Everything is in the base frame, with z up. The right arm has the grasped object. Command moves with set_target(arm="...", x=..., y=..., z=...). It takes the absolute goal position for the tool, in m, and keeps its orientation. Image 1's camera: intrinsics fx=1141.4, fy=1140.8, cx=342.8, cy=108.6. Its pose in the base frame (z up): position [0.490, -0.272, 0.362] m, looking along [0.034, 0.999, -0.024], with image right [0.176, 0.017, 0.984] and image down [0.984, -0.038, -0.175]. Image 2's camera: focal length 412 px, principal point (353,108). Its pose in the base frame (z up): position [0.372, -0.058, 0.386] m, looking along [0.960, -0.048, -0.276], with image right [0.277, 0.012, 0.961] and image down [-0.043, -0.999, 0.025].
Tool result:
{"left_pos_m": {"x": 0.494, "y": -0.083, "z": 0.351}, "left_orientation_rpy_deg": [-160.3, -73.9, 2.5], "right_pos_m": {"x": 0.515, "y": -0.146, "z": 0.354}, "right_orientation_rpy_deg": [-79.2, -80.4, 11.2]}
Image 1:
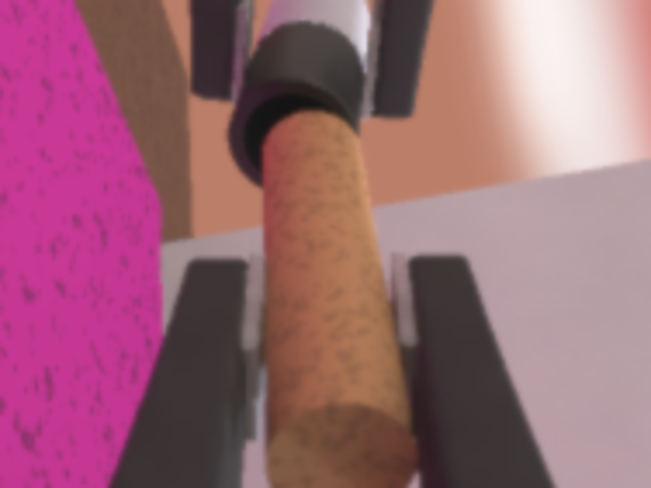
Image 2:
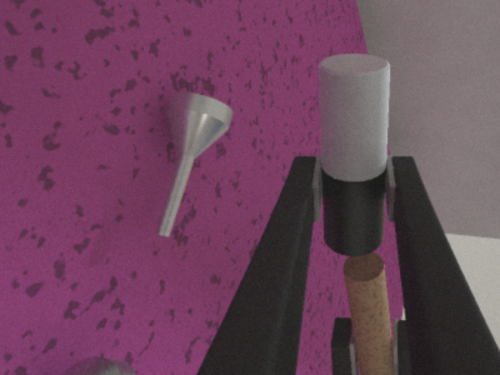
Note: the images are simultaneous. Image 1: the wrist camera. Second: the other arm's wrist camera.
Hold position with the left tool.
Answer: set_target(arm="left", x=0.494, y=-0.083, z=0.351)
